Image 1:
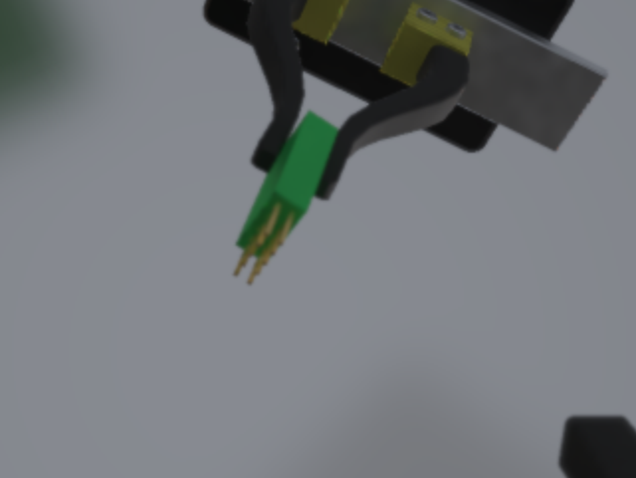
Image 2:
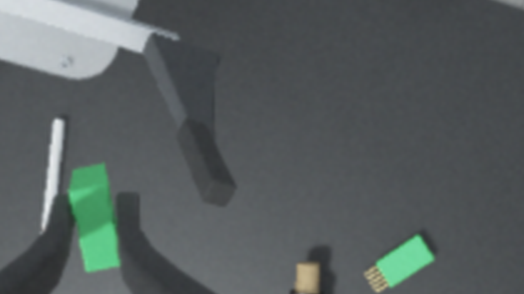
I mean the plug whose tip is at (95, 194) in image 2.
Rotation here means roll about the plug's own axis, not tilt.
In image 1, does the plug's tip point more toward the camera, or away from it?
toward
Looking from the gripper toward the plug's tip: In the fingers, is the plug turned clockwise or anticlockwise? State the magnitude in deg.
anticlockwise, 9°
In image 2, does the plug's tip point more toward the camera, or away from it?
away
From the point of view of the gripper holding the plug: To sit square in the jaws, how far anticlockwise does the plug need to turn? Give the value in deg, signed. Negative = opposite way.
-9
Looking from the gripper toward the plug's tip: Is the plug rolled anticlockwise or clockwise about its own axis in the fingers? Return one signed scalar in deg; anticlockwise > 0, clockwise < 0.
9
